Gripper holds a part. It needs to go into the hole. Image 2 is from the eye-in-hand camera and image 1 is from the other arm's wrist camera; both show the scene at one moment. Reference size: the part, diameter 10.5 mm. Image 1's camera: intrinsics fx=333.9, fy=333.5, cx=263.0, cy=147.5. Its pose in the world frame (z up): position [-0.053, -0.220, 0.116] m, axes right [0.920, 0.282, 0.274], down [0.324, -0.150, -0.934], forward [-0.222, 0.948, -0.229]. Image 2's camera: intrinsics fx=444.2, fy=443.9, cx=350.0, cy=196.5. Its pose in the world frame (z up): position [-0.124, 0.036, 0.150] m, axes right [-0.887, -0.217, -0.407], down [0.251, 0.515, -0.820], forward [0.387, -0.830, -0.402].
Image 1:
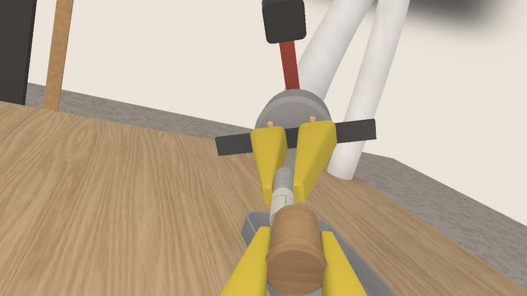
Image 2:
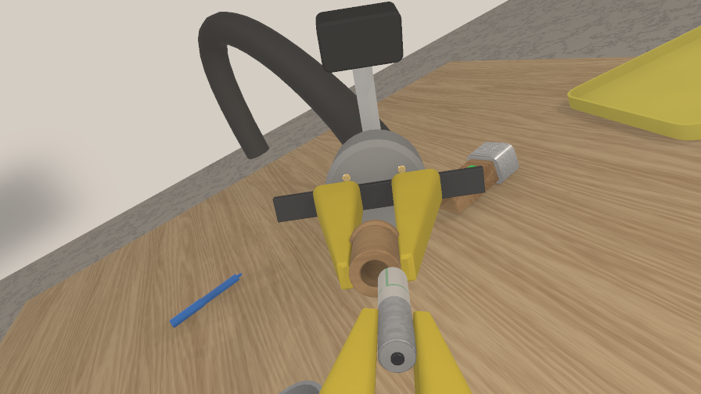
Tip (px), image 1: (281, 221)
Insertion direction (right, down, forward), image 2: [0.06, -0.29, 0.96]
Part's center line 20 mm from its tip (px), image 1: (283, 197)
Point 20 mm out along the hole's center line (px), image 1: (295, 198)
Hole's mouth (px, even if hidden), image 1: (295, 223)
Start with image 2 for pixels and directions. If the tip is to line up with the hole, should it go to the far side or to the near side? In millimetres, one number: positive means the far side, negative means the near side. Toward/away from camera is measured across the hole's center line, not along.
-0.8
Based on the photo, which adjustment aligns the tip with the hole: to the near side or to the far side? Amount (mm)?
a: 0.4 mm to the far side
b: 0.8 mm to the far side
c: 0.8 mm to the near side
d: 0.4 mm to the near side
c
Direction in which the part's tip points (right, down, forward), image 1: [-0.09, 0.38, -0.92]
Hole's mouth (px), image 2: (375, 274)
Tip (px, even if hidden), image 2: (392, 279)
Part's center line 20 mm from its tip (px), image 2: (394, 309)
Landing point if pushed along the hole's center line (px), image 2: (392, 276)
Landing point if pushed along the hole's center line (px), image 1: (281, 225)
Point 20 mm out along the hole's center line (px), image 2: (374, 302)
